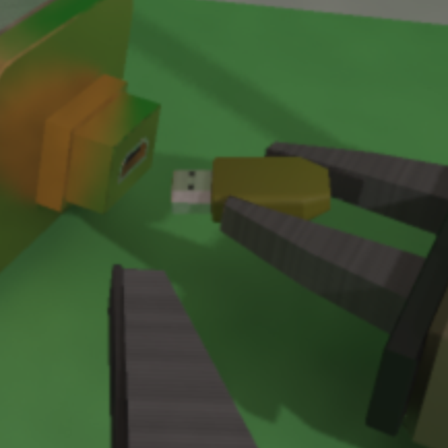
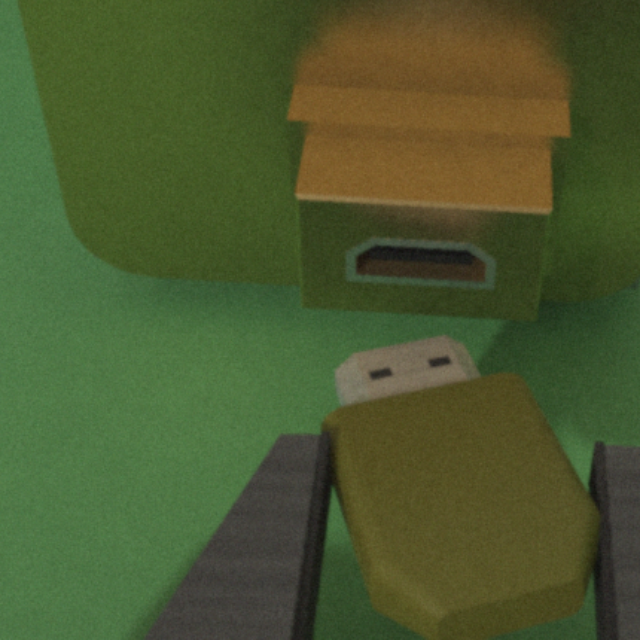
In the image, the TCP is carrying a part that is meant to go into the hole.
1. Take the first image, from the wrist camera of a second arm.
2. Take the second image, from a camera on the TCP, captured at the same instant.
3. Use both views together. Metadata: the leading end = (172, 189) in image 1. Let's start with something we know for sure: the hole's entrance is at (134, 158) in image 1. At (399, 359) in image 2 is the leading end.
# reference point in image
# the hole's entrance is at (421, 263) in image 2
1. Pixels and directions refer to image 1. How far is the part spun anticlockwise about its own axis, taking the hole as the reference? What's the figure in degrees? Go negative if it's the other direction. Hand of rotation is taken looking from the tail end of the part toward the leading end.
1.9

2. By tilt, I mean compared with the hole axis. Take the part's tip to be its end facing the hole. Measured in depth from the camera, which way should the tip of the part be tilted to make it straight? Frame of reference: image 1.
Away from the camera

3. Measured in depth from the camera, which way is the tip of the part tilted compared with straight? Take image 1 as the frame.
Toward the camera

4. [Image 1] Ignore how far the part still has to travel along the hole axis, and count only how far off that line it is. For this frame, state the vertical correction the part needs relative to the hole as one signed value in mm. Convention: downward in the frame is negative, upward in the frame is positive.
+3.8 mm

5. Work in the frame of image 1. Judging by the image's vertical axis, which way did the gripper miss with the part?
Down

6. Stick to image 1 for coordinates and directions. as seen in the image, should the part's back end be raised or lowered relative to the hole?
it should be lowered.

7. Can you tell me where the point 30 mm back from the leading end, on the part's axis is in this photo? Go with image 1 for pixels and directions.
(307, 189)

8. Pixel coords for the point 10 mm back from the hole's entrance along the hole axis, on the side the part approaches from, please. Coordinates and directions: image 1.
(173, 171)

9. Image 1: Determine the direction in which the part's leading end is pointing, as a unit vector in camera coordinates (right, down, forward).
[-0.98, 0.02, 0.18]

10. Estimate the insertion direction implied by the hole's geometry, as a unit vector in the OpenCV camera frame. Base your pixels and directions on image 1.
[-0.88, -0.28, 0.40]

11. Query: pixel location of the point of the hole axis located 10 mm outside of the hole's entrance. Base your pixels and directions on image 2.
(415, 331)

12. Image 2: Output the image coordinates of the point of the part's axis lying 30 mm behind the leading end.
(493, 572)

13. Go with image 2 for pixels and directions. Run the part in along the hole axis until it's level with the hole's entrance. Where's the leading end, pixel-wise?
(406, 284)

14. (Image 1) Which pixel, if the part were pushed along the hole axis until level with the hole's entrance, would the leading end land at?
(129, 174)
